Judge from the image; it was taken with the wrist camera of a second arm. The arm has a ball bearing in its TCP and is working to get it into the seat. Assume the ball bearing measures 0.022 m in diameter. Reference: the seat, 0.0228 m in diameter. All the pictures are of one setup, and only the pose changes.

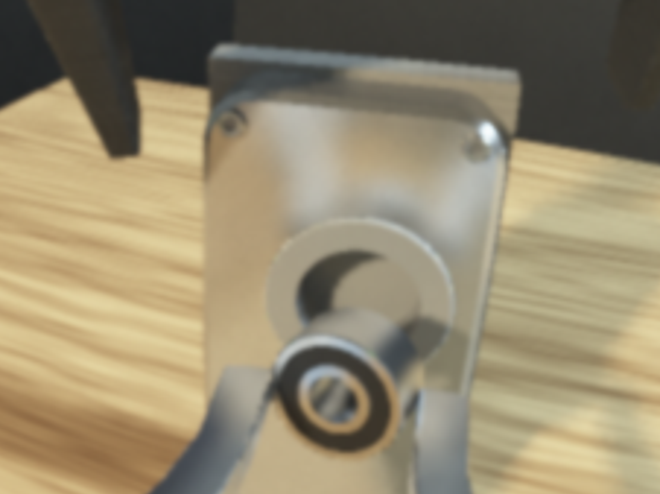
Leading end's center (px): (358, 369)
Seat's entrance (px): (357, 306)
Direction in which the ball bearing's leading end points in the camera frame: [0.48, -0.25, 0.84]

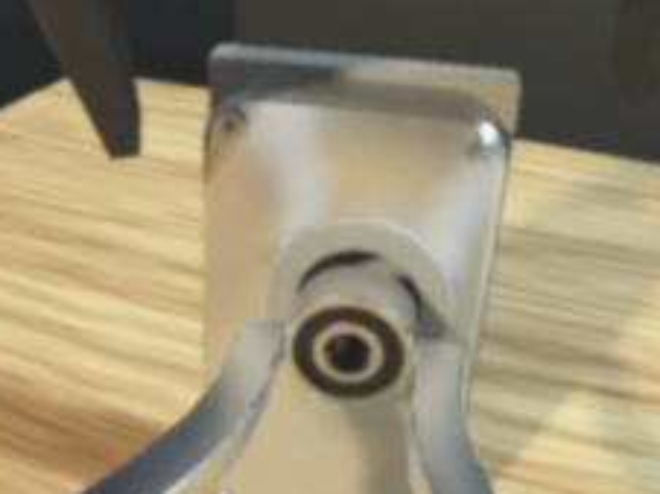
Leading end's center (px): (354, 320)
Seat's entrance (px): (357, 306)
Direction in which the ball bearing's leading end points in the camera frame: [0.22, -0.38, 0.90]

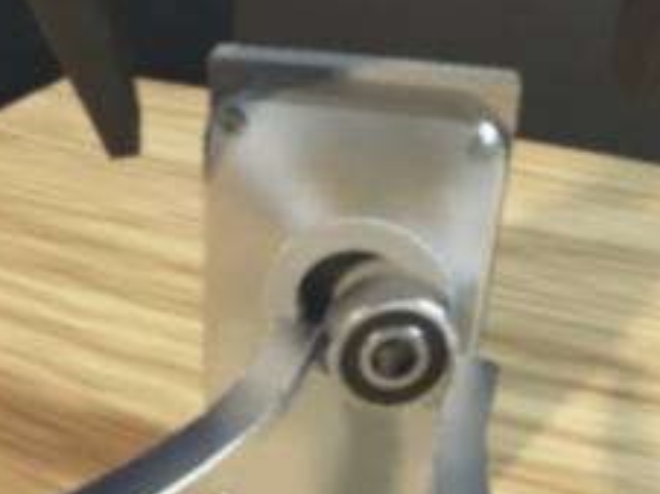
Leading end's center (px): (384, 329)
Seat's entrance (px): (357, 306)
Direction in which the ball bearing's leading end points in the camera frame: [-0.02, -0.30, 0.95]

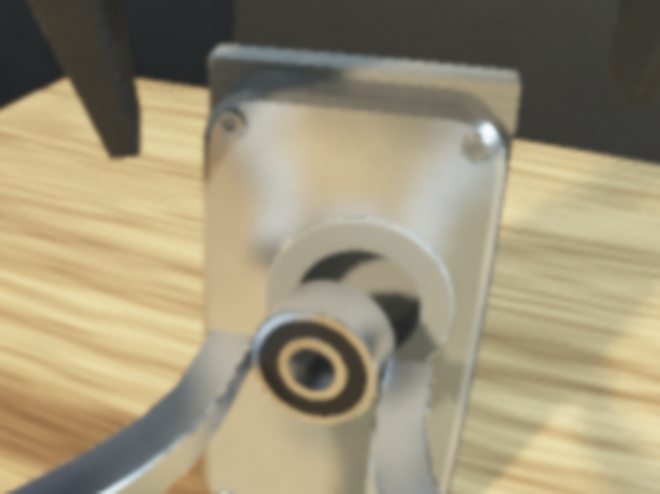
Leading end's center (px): (332, 338)
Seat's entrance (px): (357, 306)
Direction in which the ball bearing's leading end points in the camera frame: [0.40, -0.34, 0.85]
